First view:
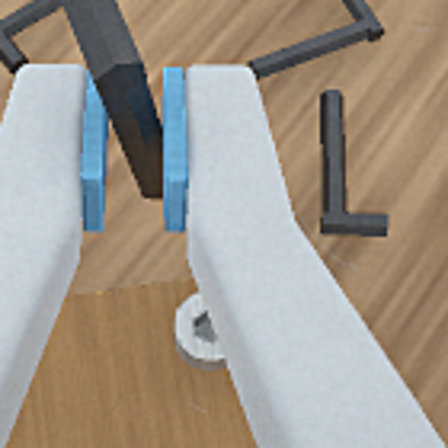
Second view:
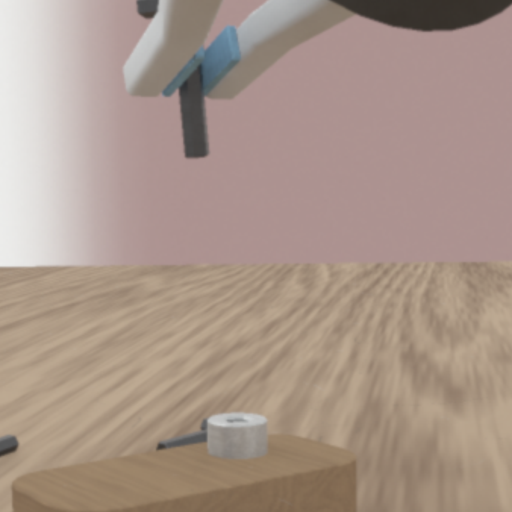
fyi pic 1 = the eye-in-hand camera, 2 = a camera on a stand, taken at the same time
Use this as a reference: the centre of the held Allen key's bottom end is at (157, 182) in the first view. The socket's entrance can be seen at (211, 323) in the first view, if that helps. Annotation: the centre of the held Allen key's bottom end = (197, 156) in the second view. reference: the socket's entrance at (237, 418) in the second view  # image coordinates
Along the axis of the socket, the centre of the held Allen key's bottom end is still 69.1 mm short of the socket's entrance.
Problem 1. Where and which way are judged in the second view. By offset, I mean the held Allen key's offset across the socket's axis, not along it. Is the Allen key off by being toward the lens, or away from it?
Toward the lens, 5 mm.
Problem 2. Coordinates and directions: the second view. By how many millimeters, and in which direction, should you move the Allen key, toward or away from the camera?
5 mm away from the camera
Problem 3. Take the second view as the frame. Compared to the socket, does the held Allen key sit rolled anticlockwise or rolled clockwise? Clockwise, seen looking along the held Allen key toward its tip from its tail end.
anticlockwise
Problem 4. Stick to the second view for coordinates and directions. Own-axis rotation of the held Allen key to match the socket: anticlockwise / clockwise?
clockwise
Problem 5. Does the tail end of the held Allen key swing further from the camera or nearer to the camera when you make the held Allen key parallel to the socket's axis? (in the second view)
further
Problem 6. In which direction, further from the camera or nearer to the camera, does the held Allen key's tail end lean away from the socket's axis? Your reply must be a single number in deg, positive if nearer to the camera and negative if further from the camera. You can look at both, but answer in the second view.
8
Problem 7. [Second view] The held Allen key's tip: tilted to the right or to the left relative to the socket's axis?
right
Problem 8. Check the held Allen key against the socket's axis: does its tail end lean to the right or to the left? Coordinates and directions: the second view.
left
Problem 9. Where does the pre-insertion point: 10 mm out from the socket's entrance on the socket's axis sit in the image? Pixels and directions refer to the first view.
(213, 308)
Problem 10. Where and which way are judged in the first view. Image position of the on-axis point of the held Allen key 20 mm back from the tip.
(136, 125)
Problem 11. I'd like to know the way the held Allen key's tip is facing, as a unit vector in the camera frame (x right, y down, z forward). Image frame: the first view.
[0.16, 0.41, 0.90]
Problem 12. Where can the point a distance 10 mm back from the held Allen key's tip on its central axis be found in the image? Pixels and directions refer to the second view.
(193, 117)
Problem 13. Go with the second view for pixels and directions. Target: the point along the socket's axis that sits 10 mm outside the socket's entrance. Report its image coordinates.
(236, 381)
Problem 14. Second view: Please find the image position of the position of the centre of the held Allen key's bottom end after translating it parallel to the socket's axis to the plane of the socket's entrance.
(203, 423)
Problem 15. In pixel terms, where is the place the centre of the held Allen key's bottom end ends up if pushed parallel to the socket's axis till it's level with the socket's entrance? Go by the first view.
(162, 328)
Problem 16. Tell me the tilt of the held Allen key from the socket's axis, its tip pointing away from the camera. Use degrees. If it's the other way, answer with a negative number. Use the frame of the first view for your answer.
5
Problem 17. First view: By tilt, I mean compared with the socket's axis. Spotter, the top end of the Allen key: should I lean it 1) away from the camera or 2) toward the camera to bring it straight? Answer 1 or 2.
1
